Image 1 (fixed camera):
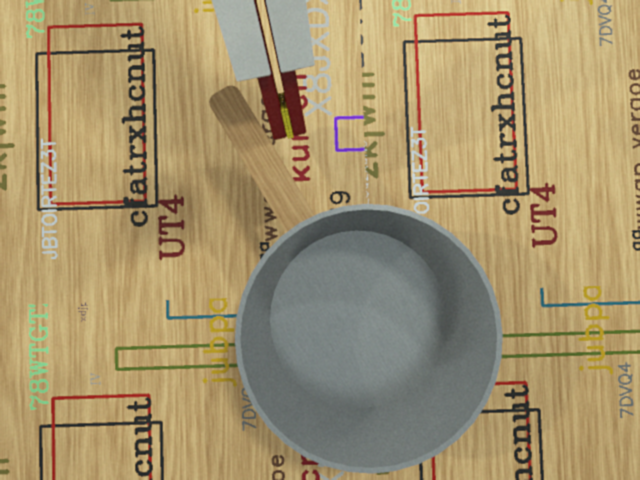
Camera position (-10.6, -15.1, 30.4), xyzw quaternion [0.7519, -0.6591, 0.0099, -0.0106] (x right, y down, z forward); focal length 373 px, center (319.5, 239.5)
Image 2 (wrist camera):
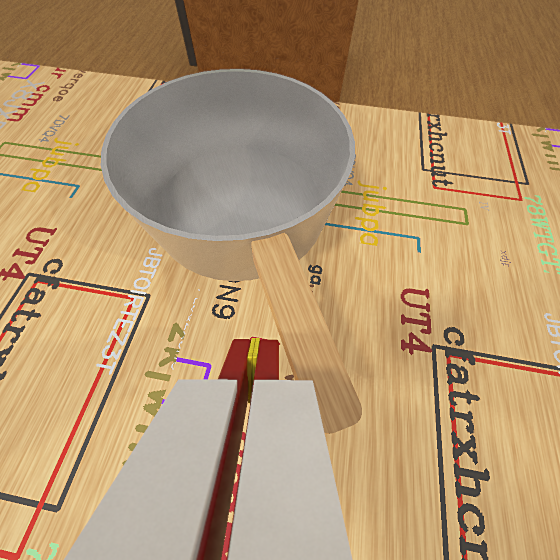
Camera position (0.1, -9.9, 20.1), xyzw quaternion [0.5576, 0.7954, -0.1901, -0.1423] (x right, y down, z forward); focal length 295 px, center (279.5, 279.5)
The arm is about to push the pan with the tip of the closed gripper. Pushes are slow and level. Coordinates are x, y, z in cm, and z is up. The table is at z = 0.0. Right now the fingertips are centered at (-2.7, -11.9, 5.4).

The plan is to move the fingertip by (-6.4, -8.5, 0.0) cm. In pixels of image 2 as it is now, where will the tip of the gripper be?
(168, 215)

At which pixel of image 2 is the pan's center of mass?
(239, 190)

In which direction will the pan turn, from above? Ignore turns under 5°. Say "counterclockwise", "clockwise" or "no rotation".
clockwise

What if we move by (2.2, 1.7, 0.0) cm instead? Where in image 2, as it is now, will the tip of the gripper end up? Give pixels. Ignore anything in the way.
(273, 416)

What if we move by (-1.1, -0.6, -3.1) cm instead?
(256, 349)

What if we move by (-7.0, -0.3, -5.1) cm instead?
(290, 284)

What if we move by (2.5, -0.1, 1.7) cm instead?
(227, 407)

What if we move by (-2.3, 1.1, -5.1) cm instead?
(287, 348)

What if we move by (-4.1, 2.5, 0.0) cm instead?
(326, 303)

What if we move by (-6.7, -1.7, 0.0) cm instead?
(271, 243)

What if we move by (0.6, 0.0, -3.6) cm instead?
(255, 381)
